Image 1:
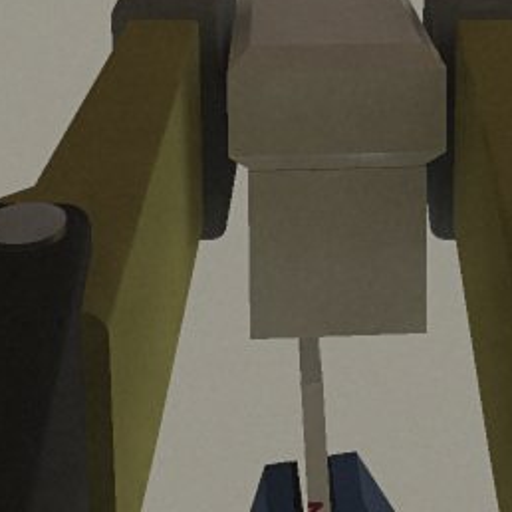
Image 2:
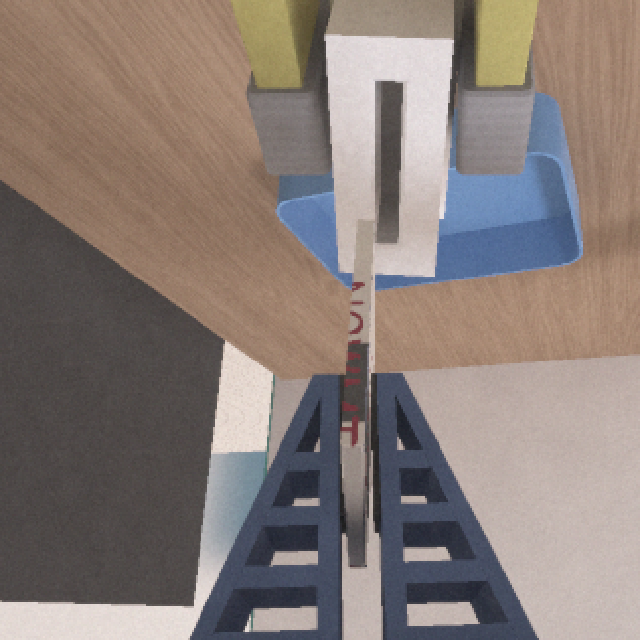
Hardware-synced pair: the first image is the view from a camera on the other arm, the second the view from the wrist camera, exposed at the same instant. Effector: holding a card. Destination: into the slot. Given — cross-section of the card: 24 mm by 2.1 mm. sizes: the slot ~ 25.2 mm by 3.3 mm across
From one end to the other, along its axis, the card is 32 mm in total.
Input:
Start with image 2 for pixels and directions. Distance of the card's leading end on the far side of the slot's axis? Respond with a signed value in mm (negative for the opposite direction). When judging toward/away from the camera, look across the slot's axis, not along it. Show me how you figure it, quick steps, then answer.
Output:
Image 2: leading end at (367, 293), slot at (387, 173)
Image 1: leading end at (308, 330), slot at (328, 249)
Let g be the gap along the axis, d the offset away from image 2's camera, and s the offset to the right in image 2
s ≈ -0.9 mm
In image 2 it looks 15.4 mm out along the axis: 0.58 g + 0.81 d + 0.01 s = 15.4
In image 1 it looks 7.9 mm out along the axis: 0.93 g - 0.37 d - 0.05 s = 7.9
Solving: g = 12.5 mm, d = 10.1 mm
Answer: 10.1

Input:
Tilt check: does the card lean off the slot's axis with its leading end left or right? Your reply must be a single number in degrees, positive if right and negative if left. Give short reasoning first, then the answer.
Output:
Leading end at (367, 293)
30 mm back along its center line: (356, 497)
If it were straight, that would be at (342, 501)
The difference has a component of 12.7 px right
At about 9.88 px/mm, that's 12.7 / 9.88 = 1.3 mm
Its rear end leans asin(1.3 / 30) = 2° that way, so its leading end points left
Answer: -2

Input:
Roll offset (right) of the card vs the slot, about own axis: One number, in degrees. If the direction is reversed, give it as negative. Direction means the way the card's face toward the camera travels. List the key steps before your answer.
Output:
Across its leading end, its midline runs from (359, 293) to (375, 293)
Matched to the slot, that would run from (359, 293) to (375, 293)
So it's rolled about 0°
Answer: 0

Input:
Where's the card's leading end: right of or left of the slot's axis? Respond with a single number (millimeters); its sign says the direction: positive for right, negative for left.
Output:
-0.9

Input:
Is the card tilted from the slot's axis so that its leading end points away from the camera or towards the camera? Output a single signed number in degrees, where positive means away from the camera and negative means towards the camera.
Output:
2
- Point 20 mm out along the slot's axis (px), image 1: (330, 453)
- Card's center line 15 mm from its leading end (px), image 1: (316, 474)
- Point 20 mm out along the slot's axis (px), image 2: (376, 278)
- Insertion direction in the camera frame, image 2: [0.07, -0.75, 0.66]
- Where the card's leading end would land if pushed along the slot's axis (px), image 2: (374, 231)
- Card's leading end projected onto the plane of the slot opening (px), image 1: (307, 212)
